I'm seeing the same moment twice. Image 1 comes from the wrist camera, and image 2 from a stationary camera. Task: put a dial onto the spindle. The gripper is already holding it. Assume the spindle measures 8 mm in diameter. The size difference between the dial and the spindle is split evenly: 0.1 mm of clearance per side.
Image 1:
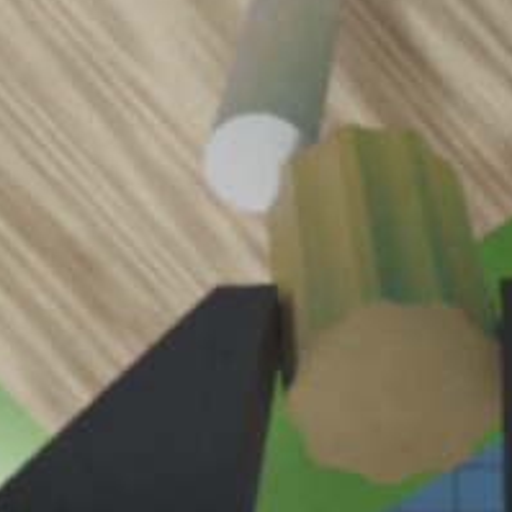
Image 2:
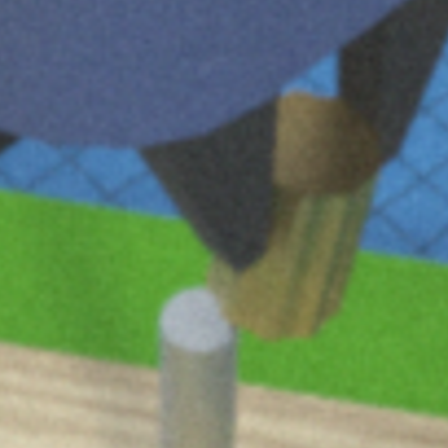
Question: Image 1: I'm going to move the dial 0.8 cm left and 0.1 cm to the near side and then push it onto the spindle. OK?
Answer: Not yet. Swing the dial's rear end 9° left, pivoting on its leading end. Then make that move, and guide it straight on.
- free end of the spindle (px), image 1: (258, 163)
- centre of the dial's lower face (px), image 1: (364, 205)
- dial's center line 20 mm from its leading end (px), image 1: (393, 365)
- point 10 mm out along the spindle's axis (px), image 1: (243, 228)
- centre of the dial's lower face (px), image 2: (274, 289)
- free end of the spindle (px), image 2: (200, 319)
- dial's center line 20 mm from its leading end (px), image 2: (308, 163)
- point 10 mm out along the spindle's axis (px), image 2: (200, 261)
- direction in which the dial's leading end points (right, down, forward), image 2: [-0.19, 0.67, 0.72]
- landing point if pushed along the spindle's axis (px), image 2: (273, 296)
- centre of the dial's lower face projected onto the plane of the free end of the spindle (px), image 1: (365, 198)
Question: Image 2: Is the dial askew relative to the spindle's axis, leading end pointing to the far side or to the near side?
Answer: near side
